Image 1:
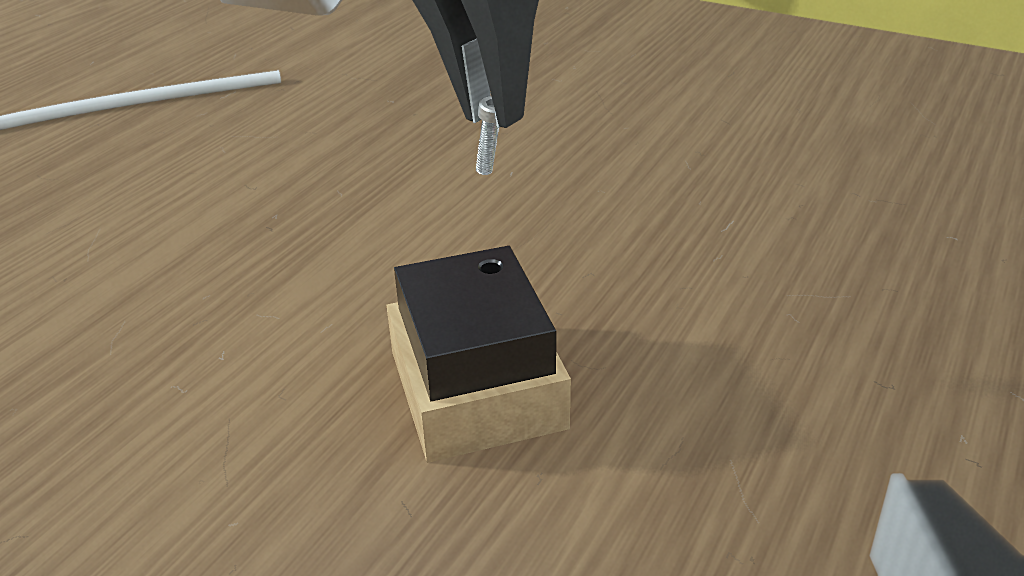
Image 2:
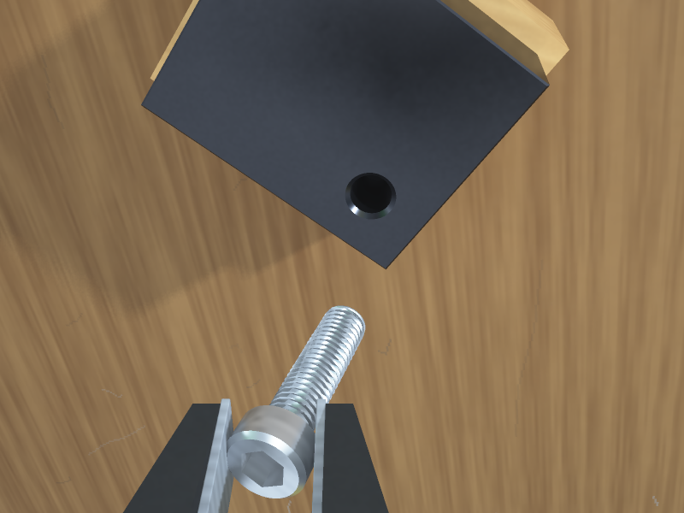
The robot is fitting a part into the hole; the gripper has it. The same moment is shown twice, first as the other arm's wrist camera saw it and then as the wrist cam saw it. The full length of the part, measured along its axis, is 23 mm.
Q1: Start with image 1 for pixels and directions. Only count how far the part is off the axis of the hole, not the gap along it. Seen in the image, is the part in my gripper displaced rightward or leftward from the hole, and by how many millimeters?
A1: Leftward, 0.7 mm
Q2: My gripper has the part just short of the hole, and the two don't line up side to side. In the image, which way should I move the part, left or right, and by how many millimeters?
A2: Right, 0.7 mm
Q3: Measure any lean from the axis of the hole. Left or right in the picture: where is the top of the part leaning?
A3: Right
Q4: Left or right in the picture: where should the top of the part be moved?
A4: Left
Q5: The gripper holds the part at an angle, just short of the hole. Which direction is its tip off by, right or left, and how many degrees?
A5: Left, 8.4 degrees
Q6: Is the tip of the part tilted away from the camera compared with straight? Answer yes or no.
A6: yes
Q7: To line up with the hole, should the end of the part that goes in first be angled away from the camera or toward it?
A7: toward
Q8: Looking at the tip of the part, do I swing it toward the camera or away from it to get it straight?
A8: Toward
